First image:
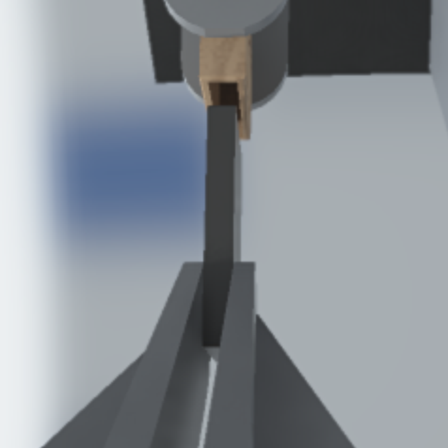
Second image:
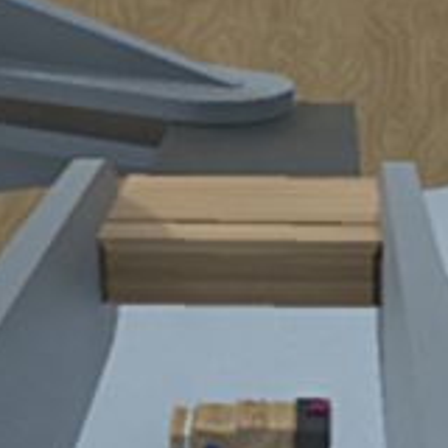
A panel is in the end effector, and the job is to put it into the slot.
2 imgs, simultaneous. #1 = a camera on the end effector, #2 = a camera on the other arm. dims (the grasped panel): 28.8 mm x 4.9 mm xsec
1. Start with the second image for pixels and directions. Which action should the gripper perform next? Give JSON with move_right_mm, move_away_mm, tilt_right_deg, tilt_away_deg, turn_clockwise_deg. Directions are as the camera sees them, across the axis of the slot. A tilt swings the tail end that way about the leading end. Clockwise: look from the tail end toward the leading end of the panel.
{"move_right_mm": 0.1, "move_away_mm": 0.1, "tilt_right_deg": 0, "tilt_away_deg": 0, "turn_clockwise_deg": 0}

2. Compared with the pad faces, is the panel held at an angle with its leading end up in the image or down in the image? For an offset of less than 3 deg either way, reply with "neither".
neither

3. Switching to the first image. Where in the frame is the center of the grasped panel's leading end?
(226,133)

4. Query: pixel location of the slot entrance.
(227,112)

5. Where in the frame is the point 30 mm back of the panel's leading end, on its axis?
(223,288)

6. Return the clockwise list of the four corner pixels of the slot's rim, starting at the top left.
(207,81), (237,81), (243,138), (218,138)

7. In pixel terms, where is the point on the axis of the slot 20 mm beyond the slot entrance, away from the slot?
(225,212)

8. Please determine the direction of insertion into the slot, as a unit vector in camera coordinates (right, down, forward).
[0.00, -0.99, 0.16]

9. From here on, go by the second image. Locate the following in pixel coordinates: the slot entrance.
(252,205)

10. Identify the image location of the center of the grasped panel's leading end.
(253,194)

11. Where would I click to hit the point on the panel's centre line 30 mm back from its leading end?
(264,134)

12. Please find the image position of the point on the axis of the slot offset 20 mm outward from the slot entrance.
(260,162)

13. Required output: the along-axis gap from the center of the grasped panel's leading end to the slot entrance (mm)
4.5 mm

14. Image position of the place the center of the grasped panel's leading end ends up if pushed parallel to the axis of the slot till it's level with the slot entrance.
(251,204)

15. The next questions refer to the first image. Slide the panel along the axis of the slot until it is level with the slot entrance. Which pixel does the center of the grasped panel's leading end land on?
(226,112)
